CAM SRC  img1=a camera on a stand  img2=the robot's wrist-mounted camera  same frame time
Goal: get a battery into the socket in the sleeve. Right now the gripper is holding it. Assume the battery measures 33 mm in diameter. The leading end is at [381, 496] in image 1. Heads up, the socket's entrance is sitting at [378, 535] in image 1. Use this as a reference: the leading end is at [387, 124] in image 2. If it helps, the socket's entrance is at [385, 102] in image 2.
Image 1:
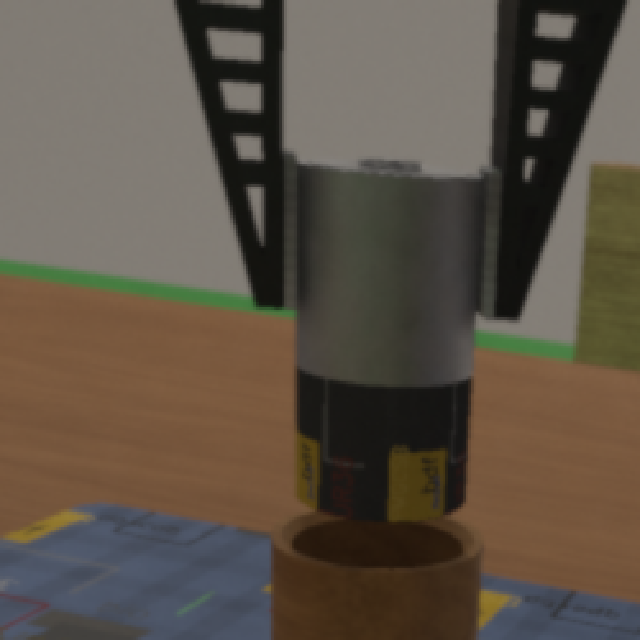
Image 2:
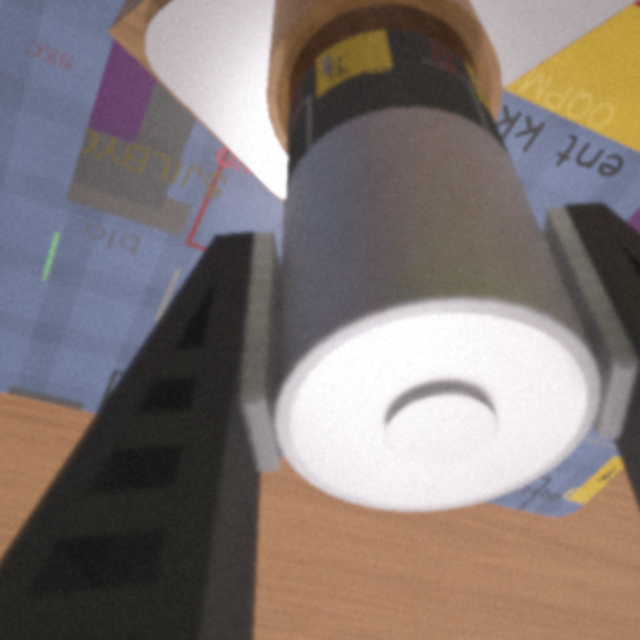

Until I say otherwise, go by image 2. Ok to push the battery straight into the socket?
Yes. It's lined up and straight, so push it straight in.
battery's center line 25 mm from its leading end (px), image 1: [385, 369]
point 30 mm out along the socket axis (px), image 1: [382, 385]
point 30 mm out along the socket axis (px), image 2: [402, 199]
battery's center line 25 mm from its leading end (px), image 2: [402, 212]
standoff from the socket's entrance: 8.0 mm
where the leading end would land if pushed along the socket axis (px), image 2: [383, 102]
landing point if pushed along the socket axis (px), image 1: [380, 535]
